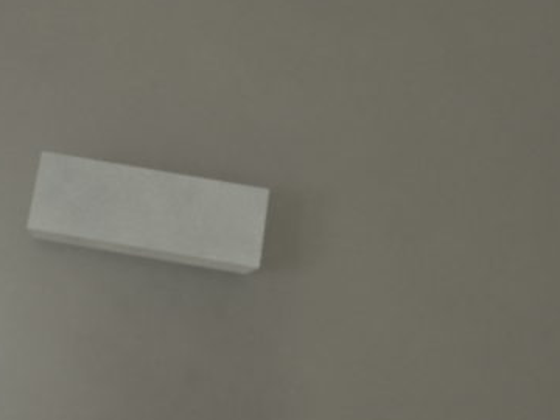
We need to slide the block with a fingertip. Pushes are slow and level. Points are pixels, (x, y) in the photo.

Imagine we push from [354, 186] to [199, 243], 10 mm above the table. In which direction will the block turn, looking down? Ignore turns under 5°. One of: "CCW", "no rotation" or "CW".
CW
